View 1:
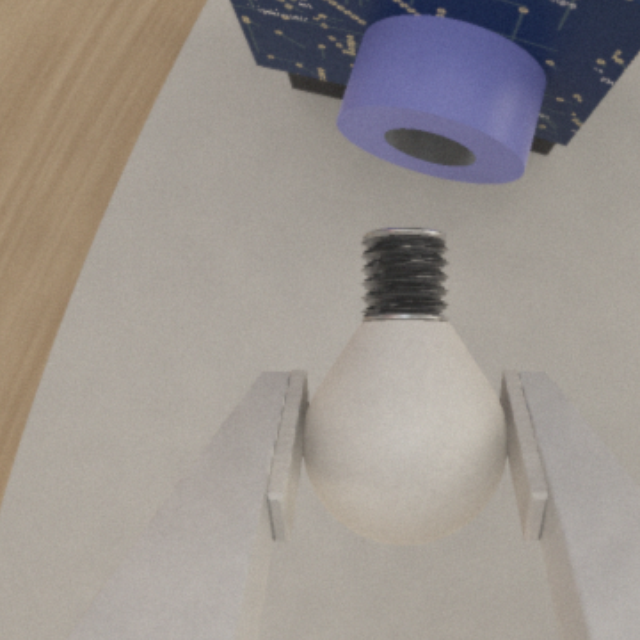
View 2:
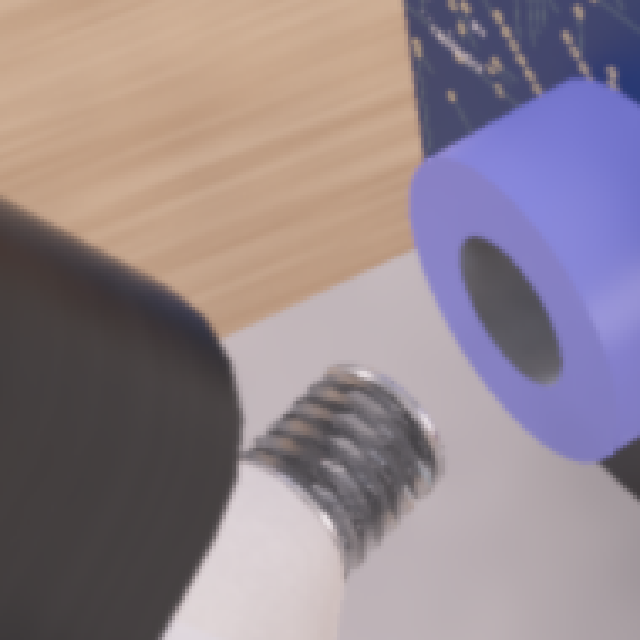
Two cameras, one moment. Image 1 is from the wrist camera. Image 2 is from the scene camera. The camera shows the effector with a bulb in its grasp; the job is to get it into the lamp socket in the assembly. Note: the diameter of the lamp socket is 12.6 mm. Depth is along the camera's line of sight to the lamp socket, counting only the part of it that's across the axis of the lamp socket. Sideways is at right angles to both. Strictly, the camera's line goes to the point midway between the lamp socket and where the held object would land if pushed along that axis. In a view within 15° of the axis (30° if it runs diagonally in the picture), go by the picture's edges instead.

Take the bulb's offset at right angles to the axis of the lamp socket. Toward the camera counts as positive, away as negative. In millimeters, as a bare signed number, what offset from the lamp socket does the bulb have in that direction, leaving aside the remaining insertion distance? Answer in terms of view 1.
-3.8
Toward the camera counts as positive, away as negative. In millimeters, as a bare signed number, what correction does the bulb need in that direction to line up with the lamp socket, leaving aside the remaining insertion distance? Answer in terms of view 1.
3.8
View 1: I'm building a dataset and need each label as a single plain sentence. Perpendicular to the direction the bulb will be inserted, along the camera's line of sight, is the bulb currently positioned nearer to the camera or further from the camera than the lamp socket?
It is positioned further from the camera.
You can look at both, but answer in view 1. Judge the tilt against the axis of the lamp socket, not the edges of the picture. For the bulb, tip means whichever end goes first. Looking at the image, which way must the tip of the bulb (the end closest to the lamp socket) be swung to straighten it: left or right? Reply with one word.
right
